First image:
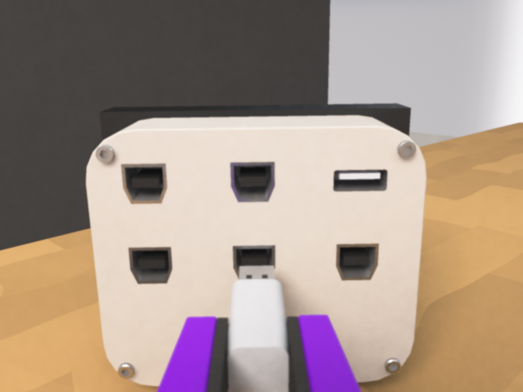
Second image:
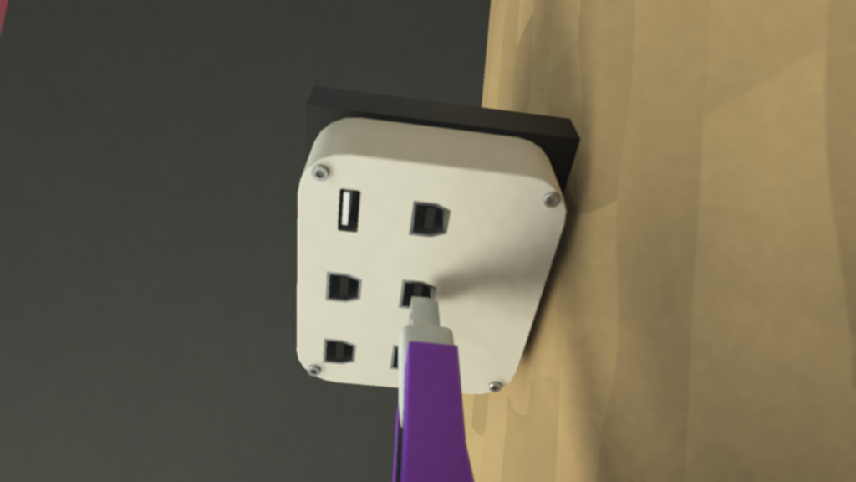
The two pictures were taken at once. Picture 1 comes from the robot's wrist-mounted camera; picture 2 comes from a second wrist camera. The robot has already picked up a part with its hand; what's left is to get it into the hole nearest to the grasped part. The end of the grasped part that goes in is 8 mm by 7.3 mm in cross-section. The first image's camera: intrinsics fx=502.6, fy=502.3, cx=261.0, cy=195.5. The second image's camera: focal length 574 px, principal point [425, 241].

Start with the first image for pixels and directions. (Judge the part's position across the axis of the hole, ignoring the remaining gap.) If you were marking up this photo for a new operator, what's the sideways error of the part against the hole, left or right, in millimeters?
Right, 1 mm
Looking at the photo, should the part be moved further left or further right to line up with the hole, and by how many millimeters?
Further left, 1 mm
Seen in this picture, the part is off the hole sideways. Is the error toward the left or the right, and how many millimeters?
Toward the right, 1 mm
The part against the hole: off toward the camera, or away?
away
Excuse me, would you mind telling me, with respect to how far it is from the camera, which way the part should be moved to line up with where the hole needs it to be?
Nearer the camera
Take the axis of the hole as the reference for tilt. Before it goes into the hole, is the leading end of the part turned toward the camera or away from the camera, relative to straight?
toward
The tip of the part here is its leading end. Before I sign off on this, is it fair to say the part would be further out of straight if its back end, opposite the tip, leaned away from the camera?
Yes
